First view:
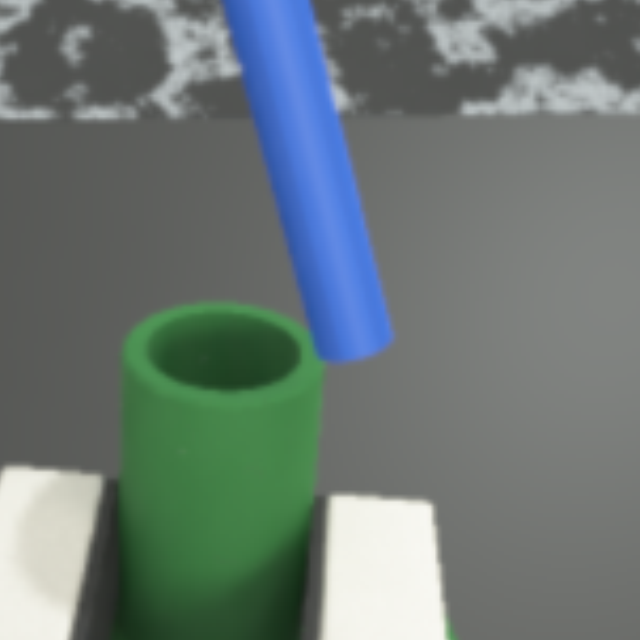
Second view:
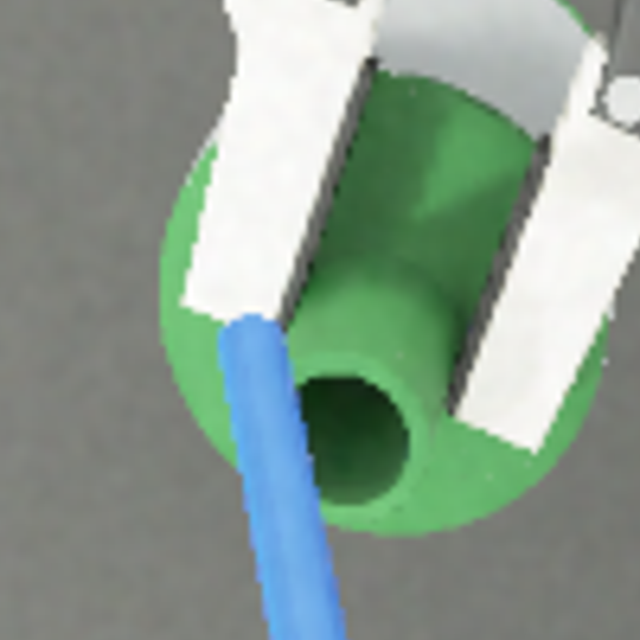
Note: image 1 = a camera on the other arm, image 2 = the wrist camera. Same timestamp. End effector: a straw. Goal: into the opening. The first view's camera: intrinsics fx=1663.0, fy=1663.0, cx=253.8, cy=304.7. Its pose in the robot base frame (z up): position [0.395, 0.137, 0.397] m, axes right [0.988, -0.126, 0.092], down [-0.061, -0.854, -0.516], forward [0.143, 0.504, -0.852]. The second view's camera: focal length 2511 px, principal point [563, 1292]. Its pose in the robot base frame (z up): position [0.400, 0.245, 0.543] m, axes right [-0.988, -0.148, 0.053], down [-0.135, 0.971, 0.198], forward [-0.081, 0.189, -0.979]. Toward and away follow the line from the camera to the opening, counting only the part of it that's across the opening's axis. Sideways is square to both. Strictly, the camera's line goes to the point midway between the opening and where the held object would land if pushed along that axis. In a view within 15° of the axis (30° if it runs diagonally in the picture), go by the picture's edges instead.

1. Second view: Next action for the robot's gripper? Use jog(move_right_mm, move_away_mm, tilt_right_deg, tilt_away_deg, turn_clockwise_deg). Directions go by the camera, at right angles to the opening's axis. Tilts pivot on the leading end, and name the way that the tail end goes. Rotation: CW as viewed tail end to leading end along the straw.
jog(12.0, 8.4, -18, -6, 0)
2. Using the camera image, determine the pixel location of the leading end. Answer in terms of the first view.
[354, 344]
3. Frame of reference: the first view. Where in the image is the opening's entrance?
[223, 349]
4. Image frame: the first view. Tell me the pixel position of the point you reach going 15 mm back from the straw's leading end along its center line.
[312, 180]
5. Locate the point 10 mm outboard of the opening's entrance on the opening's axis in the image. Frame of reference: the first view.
[228, 253]
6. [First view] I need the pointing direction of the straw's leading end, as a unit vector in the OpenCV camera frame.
[0.25, 0.91, 0.34]
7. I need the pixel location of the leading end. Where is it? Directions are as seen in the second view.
[251, 343]
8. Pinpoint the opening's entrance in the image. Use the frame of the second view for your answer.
[342, 440]
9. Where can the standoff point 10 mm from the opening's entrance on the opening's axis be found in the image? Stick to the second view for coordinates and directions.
[329, 479]
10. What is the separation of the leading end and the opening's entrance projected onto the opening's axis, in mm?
7 mm
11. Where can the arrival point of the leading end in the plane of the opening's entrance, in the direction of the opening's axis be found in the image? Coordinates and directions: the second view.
[262, 319]
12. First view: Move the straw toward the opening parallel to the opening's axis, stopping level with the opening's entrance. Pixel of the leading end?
[347, 411]
